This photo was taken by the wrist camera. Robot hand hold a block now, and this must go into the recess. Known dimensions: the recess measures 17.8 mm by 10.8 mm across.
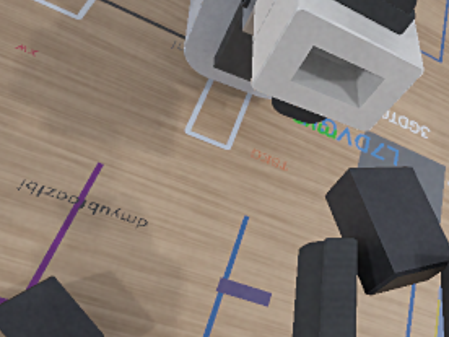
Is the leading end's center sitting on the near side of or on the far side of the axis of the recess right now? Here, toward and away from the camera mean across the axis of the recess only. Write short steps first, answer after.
Leading end at (368, 178), recess at (338, 79)
Gap along the axis ≈ 24.5 mm
Pushed straight in, it lands at (359, 89)
Its miss has a component of 11.6 px to the far side
Scale that way ≈ 3.36 px/mm
Offset = 11.6 / 3.36 = 3.5 mm
So: Far side
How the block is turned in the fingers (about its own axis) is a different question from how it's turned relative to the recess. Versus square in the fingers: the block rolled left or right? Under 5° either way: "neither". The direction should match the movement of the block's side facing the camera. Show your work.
Across its leading end, its midline runs from (357, 189) to (379, 167)
Square in the fingers, that would run from (367, 187) to (368, 169)
So it's rolled about 34° right
So: Right
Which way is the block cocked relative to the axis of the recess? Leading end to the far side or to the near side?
Near side
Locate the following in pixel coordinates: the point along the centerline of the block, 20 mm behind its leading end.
(408, 267)
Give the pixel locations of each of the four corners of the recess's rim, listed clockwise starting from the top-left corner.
(313, 45), (385, 78), (359, 108), (290, 80)
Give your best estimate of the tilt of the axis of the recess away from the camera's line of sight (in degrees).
44°
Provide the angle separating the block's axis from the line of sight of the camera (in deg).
67°
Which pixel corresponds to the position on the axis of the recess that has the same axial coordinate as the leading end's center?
(345, 170)
